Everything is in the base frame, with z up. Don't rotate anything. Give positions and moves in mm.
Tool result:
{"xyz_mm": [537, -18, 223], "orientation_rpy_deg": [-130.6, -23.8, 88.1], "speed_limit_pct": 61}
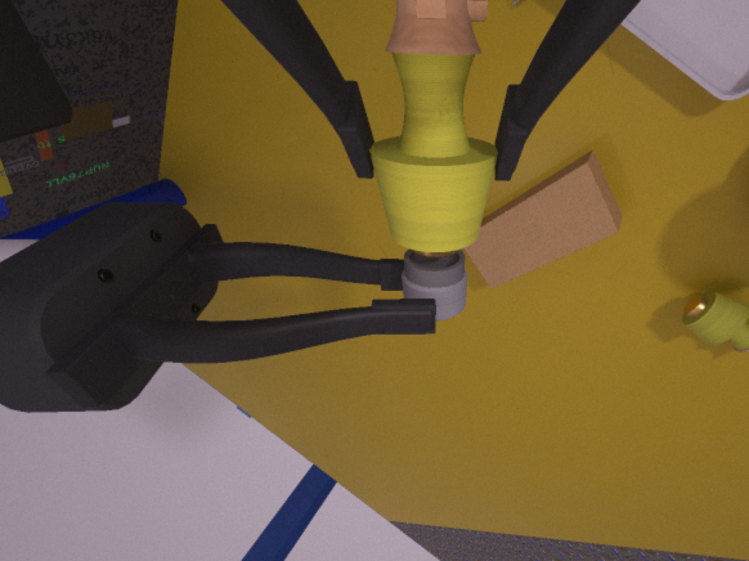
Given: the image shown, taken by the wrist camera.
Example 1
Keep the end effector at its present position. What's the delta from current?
[0, 0, 0]
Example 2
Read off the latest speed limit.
61%
